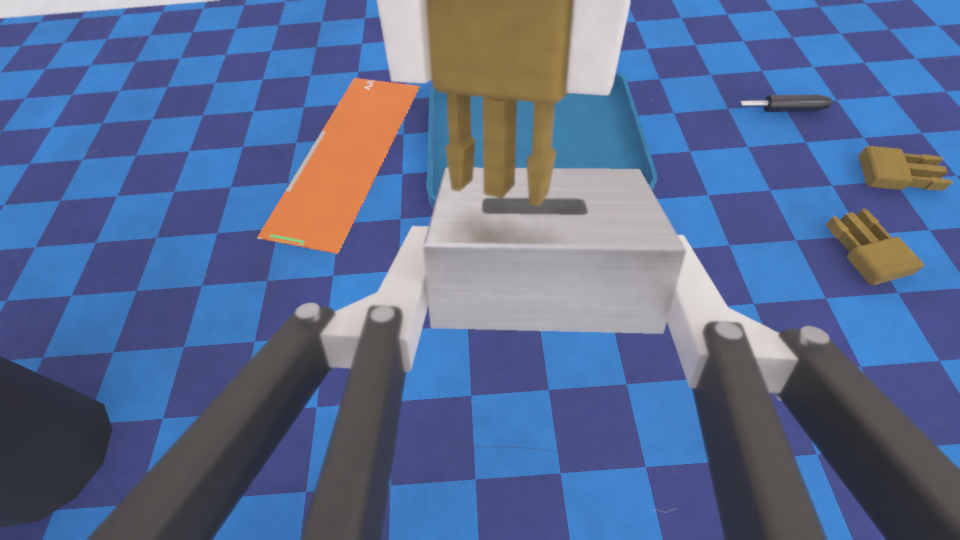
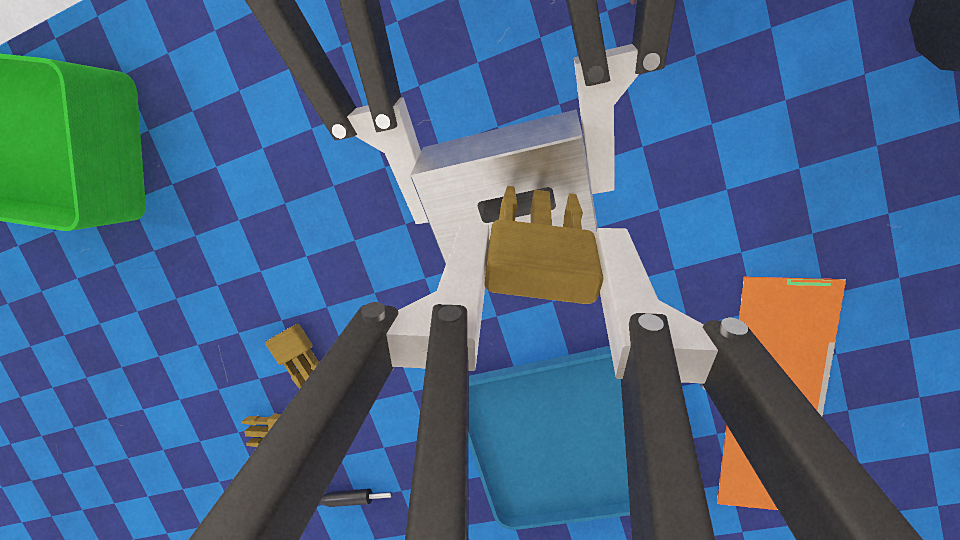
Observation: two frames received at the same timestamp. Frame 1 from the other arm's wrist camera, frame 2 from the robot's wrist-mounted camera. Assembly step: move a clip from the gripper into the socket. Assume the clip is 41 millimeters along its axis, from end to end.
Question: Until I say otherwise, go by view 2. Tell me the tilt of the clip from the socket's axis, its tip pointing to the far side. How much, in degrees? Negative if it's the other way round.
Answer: 0
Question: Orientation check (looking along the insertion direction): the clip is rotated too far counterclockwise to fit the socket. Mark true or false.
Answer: False
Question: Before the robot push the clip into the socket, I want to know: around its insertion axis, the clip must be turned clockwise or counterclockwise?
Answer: Counterclockwise
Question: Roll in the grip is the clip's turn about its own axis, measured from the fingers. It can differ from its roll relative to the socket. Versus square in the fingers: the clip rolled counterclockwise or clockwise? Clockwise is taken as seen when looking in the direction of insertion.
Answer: clockwise
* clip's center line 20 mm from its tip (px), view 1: (500, 100)
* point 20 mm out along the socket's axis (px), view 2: (514, 239)
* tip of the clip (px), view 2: (539, 200)
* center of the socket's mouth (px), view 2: (516, 205)
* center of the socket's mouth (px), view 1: (533, 206)
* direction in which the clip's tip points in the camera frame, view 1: [0.02, 0.82, 0.57]
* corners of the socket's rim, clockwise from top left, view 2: (475, 202), (552, 186), (556, 209), (482, 224)
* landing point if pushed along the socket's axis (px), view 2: (539, 192)
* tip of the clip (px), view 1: (499, 191)
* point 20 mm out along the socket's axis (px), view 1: (538, 121)
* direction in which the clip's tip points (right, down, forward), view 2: [0.08, -0.60, 0.80]
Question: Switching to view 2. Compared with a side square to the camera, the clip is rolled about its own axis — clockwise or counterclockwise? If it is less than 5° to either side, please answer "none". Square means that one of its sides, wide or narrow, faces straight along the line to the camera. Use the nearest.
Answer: clockwise
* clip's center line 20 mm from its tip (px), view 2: (541, 235)
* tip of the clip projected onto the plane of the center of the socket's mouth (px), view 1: (499, 211)
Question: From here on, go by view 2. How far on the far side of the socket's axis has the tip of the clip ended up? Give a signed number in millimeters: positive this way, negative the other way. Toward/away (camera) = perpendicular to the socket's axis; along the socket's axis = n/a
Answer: -5
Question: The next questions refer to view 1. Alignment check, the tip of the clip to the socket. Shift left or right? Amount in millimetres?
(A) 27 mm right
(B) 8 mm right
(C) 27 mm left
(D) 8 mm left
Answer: B
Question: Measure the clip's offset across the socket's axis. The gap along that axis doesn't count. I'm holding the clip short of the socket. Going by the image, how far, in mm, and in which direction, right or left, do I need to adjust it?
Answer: 8 mm, right
